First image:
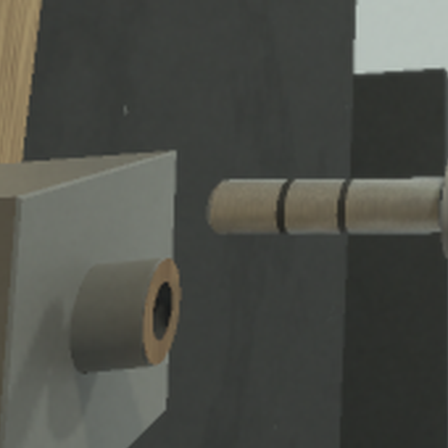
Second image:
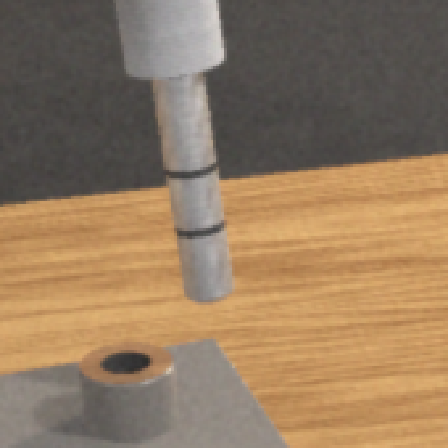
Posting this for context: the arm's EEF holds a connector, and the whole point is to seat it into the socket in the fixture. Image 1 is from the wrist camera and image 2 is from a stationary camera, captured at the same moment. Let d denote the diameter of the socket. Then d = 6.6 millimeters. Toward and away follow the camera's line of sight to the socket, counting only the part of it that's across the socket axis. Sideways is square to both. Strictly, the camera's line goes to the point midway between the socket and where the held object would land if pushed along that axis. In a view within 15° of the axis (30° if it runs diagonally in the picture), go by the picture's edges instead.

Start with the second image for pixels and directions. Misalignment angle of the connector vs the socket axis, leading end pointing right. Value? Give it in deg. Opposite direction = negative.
+5
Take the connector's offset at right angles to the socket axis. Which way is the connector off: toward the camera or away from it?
Away from the camera, 4 mm.
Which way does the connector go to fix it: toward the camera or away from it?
Toward the camera, 4 mm.
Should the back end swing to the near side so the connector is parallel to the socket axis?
yes
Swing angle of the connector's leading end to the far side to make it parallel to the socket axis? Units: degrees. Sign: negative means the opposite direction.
+6
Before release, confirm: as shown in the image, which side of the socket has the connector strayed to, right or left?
Right
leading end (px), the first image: (214, 206)
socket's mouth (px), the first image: (162, 310)
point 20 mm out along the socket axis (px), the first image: (327, 294)
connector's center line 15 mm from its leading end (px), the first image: (333, 205)
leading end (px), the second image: (210, 297)
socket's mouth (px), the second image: (126, 362)
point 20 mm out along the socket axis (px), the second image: (114, 214)
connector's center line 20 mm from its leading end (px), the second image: (187, 143)
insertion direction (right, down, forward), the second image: [0.04, 0.84, 0.54]
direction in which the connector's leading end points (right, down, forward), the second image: [0.13, 0.88, 0.45]
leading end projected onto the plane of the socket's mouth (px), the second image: (213, 343)
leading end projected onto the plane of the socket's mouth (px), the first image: (162, 211)
